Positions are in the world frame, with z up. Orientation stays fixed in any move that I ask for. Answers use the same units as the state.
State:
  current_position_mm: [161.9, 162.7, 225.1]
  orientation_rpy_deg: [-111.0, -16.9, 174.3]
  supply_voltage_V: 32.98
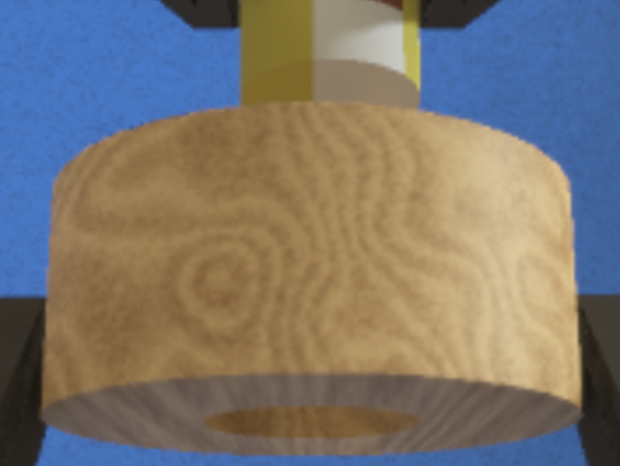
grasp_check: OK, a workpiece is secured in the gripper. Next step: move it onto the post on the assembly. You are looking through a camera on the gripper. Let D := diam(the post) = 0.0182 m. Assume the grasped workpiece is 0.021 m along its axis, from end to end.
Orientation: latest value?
[-111.0, -16.9, 174.3]
